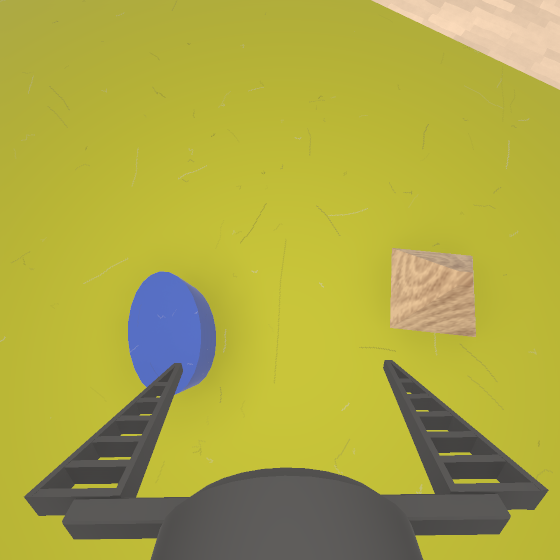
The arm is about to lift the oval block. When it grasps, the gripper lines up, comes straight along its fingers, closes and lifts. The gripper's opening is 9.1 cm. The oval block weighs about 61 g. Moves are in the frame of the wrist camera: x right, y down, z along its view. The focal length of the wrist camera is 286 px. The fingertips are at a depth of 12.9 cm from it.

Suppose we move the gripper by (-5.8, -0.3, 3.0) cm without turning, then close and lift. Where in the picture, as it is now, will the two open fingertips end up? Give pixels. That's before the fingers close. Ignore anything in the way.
(97, 344) and (260, 341)

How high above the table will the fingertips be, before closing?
2.3 cm

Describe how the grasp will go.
It's held firmly, and lifts cleanly.
